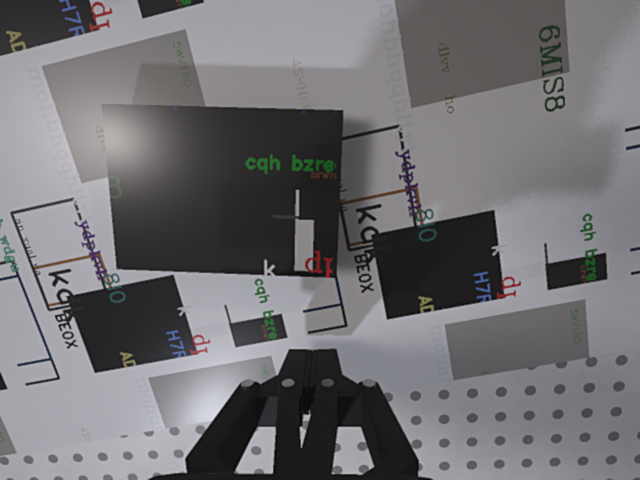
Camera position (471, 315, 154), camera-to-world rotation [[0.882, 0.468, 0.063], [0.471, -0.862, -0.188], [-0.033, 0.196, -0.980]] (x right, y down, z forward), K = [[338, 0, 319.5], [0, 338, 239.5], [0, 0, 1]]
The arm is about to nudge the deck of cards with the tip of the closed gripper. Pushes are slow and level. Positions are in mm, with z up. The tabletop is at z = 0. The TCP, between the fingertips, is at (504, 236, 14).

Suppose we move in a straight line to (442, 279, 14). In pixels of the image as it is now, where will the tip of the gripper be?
(231, 215)

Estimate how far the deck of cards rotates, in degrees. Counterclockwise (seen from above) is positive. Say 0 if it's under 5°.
0
